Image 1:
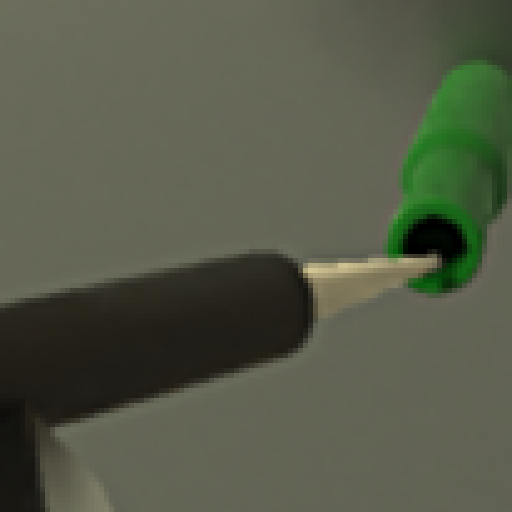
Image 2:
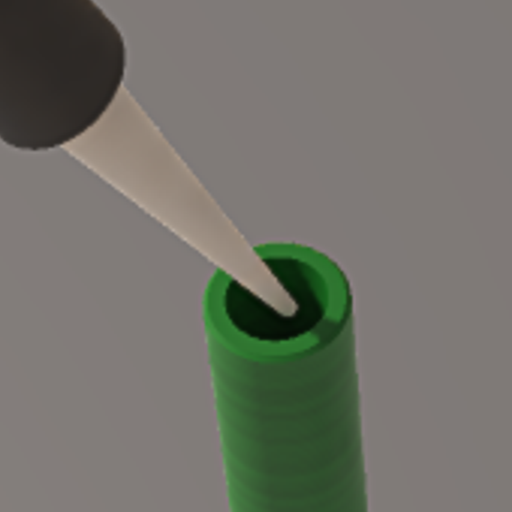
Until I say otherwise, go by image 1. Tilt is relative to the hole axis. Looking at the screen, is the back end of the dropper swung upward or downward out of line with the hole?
upward

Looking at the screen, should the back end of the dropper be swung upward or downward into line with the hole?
downward

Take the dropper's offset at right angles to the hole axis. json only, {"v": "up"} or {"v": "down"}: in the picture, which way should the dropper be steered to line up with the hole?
{"v": "up"}

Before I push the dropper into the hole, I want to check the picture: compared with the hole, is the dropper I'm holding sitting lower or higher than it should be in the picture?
lower

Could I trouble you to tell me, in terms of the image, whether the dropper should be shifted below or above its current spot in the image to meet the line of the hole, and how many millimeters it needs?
Above, 1.6 mm

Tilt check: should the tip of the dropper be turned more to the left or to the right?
left

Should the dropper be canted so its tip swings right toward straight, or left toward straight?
Left

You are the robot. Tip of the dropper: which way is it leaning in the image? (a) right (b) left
a
